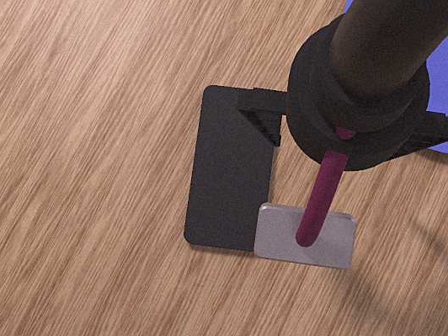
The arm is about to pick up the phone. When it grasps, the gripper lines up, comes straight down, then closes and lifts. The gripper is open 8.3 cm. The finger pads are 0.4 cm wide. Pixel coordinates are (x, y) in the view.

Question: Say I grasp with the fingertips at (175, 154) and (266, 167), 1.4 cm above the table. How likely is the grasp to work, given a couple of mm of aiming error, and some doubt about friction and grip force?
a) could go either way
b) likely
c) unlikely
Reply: c
